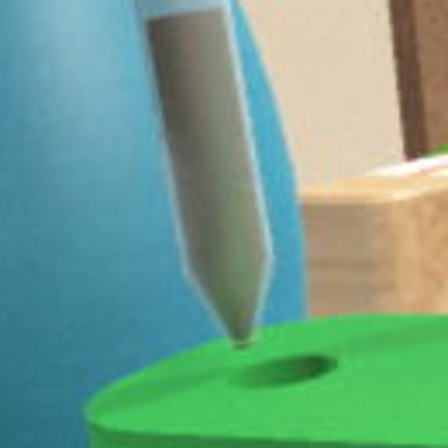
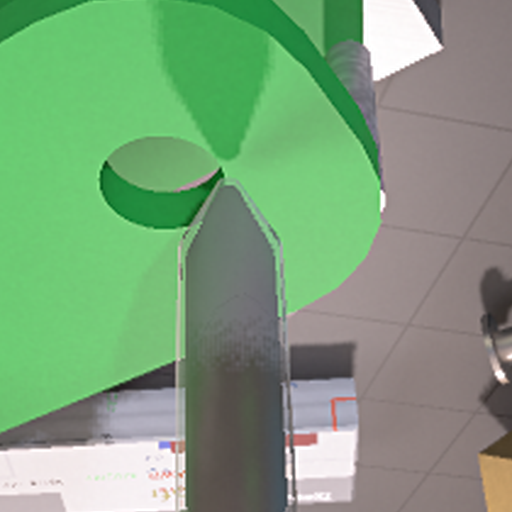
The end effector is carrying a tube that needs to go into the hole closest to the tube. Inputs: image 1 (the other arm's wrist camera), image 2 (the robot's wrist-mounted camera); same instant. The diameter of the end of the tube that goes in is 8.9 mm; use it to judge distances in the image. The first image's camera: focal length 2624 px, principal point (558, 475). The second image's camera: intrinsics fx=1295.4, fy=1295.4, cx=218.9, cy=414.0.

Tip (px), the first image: (243, 346)
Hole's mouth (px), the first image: (282, 371)
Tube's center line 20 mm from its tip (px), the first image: (207, 148)
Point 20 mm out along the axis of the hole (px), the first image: (248, 171)
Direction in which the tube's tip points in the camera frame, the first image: [0.14, 0.95, 0.27]
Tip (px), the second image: (228, 186)
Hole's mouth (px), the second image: (162, 184)
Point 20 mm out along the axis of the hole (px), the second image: (153, 357)
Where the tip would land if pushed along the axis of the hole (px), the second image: (228, 171)
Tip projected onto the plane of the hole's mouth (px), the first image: (246, 365)

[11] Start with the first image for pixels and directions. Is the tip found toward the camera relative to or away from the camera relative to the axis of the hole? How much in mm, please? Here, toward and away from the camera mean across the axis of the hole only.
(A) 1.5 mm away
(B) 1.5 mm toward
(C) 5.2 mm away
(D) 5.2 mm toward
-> C

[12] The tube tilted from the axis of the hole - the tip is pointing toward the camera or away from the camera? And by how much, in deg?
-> 1° toward

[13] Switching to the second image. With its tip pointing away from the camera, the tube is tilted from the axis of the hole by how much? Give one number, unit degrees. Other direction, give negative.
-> 0
